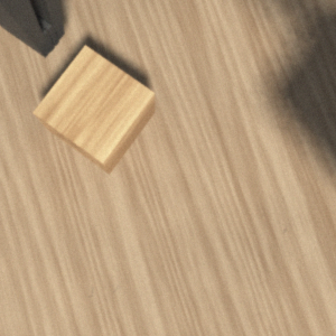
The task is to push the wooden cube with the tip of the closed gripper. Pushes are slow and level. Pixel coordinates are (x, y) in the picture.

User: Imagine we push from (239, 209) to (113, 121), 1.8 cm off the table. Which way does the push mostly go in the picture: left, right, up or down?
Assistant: left

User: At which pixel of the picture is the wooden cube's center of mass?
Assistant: (97, 112)

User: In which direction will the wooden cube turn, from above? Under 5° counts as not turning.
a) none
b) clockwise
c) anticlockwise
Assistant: a
